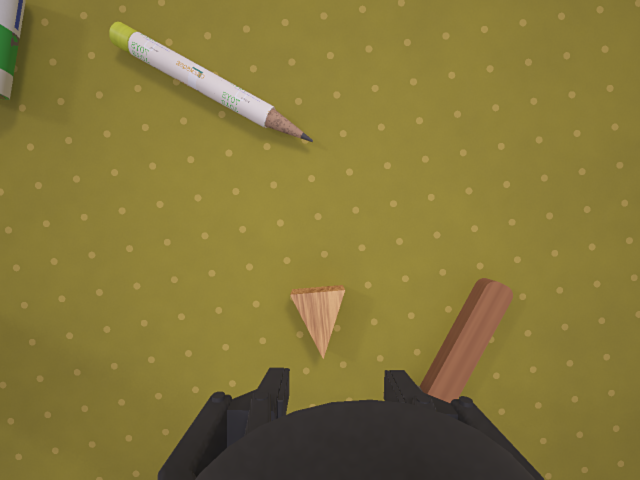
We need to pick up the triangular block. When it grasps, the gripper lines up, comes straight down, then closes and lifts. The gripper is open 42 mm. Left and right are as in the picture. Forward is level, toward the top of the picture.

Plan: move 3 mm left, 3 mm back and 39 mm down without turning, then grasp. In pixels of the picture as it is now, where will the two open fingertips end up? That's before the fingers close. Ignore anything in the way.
(290, 352) and (363, 354)

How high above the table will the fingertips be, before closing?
21 mm

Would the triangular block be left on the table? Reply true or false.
true

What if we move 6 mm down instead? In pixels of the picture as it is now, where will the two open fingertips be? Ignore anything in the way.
(290, 376) and (381, 377)

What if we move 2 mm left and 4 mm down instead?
(285, 378) and (377, 379)
